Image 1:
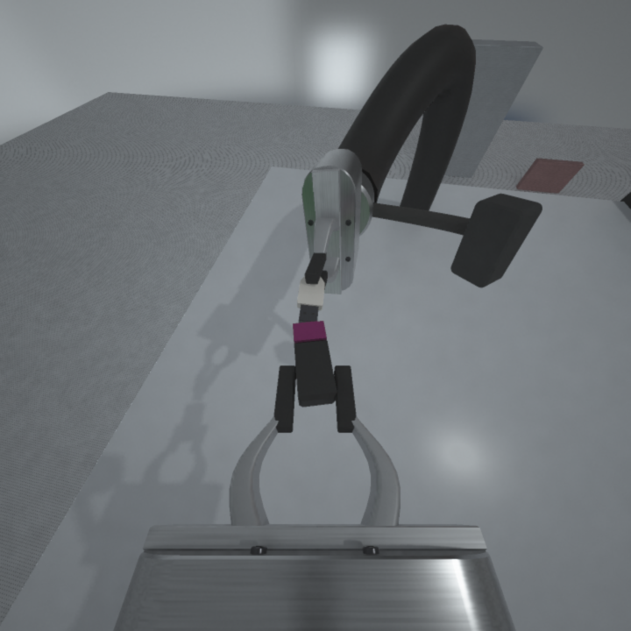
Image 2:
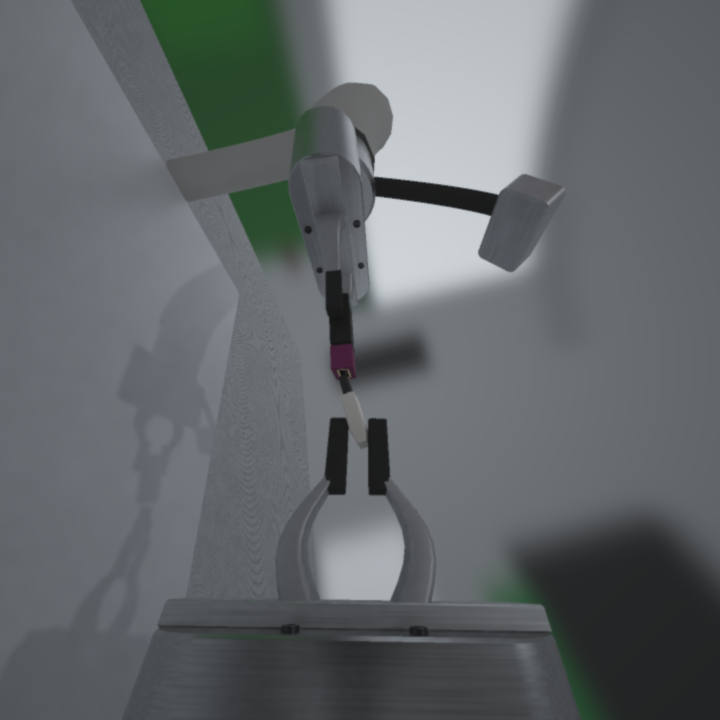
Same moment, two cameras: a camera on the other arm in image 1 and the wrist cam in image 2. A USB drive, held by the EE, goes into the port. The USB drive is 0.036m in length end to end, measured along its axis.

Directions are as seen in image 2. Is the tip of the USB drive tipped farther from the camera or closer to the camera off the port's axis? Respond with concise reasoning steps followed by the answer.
If it were straight, the USB drive would be seen about 72° from end-on
It's seen about 59° from end-on
Its tail end leans 72 - 59 = 13° closer to the camera, so its tip points farther from the camera
Final answer: Farther
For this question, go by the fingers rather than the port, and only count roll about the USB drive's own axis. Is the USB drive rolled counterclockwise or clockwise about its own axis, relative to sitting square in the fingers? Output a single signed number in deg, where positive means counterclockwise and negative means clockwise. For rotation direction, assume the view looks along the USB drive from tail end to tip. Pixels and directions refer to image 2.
11
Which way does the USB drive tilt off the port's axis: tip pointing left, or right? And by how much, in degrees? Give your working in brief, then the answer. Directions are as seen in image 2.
Tip at x=344, y=380
30 mm back along its center line: x=359, y=432
If it were straight, that would be at x=347, y=437
The difference has a component of 12.2 px right
At about 2.05 px/mm, that's 12.2 / 2.05 = 6.0 mm
Its tail end leans asin(6.0 / 30) = 12° that way, so its tip points left
Final answer: 12° left
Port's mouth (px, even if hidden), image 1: x=308, y=327
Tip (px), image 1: x=307, y=323
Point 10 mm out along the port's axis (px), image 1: x=306, y=316
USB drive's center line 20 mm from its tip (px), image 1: x=310, y=296
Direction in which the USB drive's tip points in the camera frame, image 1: [-0.09, 0.88, -0.46]
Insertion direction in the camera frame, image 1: [0.12, 0.75, -0.65]
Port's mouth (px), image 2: x=344, y=373
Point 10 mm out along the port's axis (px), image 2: x=345, y=391
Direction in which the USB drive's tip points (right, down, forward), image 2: [-0.28, -0.79, 0.55]
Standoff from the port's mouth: 4.0 mm
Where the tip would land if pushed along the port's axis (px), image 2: x=344, y=373
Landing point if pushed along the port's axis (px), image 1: x=308, y=327
